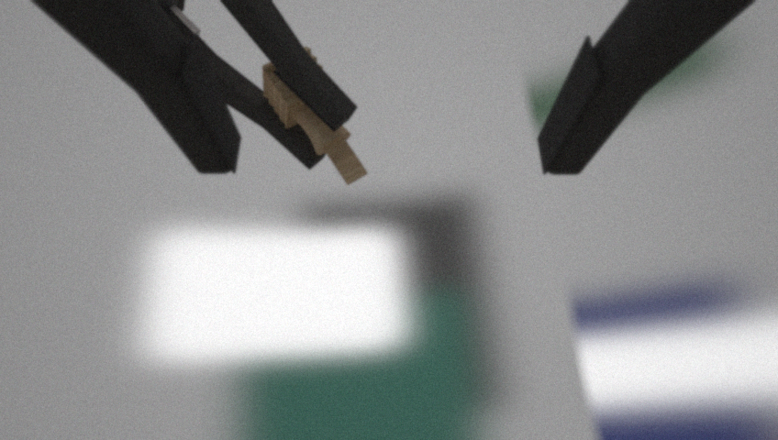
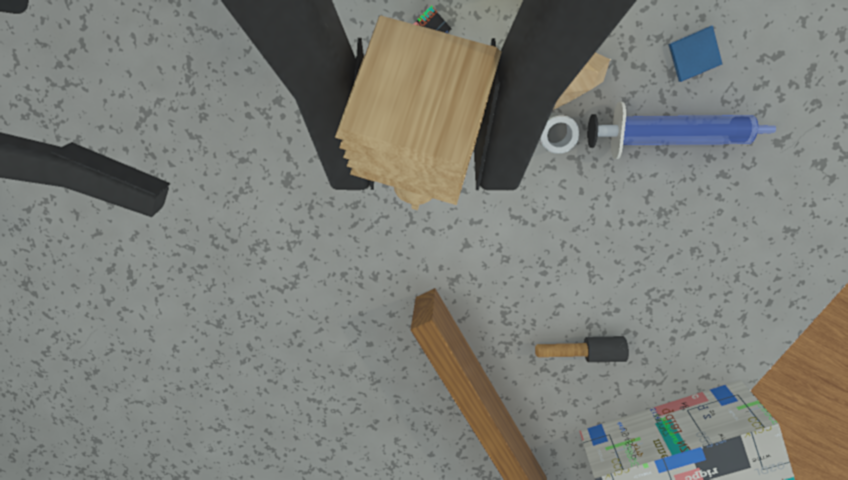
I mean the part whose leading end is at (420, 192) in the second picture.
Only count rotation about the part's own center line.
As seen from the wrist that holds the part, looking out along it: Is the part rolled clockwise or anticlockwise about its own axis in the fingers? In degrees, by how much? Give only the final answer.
clockwise, 16.8 deg

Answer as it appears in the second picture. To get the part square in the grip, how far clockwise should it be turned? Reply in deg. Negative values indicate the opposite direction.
-16.8

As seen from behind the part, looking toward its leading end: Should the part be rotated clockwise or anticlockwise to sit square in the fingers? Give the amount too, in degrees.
anticlockwise, 16.8 deg

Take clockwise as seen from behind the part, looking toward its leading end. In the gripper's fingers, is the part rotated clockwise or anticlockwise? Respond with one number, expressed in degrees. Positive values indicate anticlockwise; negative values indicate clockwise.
-16.8
